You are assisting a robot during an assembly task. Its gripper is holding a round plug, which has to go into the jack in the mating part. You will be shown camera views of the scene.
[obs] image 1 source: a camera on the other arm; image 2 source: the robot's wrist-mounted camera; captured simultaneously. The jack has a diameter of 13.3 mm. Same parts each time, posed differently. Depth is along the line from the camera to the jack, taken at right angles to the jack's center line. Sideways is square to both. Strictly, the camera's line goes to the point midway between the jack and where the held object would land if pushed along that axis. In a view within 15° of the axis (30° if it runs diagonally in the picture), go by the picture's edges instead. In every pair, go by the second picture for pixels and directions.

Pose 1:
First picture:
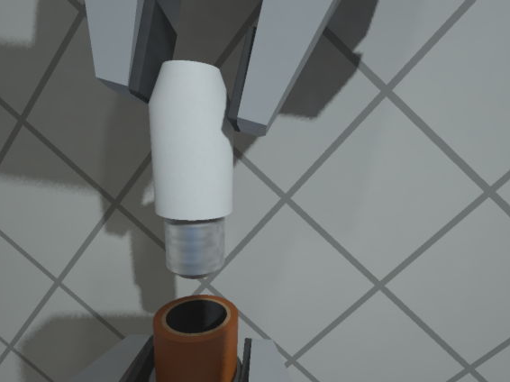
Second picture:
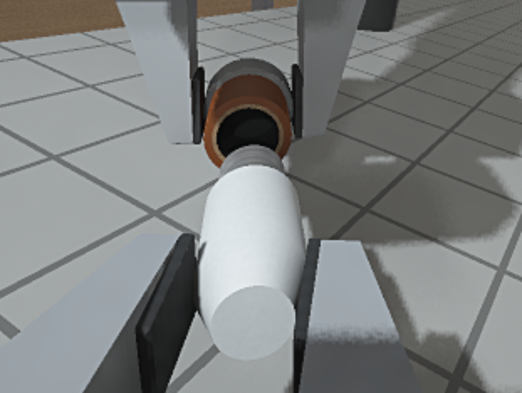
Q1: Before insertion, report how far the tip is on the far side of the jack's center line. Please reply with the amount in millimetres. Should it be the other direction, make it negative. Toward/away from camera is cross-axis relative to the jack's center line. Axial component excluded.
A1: 3.0
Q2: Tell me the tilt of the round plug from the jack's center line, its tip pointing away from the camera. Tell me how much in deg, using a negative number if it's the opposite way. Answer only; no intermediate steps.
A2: 2
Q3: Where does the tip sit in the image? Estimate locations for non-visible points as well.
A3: (252, 171)
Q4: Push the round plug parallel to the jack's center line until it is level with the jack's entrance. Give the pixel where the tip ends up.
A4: (252, 150)

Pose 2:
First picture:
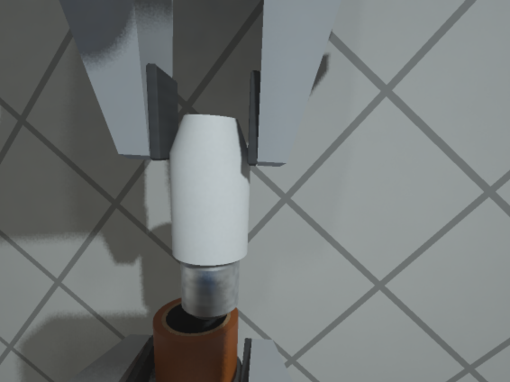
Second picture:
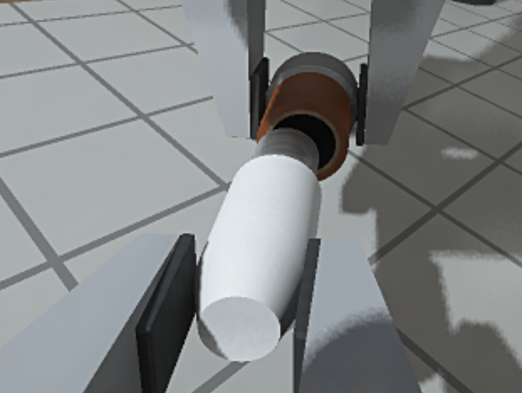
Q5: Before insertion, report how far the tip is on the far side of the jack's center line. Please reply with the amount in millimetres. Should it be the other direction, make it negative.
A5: 2.0
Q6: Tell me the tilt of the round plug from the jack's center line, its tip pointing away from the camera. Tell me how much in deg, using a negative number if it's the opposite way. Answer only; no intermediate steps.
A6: 0
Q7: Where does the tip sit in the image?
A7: (288, 151)
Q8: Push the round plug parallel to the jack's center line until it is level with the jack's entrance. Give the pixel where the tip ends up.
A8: (288, 149)

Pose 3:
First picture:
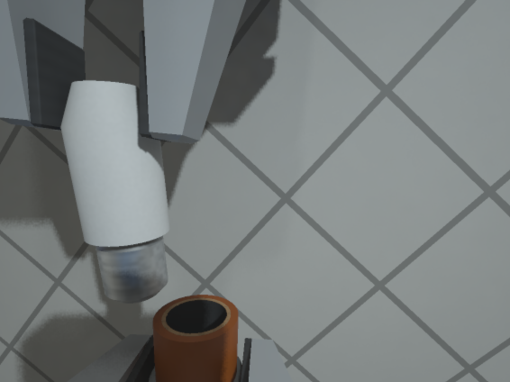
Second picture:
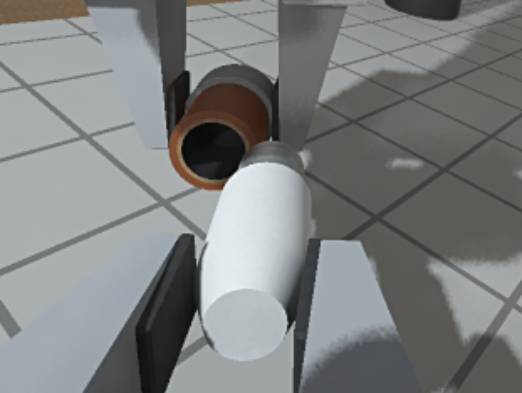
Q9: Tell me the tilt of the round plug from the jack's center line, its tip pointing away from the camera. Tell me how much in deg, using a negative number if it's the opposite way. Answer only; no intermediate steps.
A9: 4
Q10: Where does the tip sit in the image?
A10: (272, 166)
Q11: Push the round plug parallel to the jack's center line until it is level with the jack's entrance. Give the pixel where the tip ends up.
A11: (275, 153)

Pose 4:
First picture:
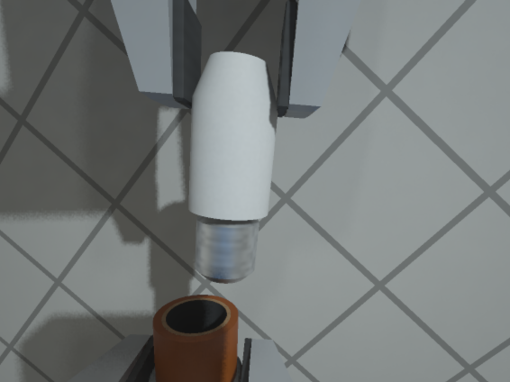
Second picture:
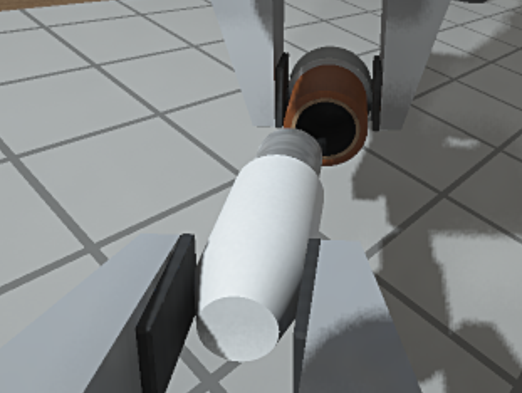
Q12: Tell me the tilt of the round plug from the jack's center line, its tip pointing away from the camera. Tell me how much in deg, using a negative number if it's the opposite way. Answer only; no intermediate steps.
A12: -1
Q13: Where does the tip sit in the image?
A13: (292, 151)
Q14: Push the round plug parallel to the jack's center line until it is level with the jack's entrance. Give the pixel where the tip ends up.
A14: (297, 126)
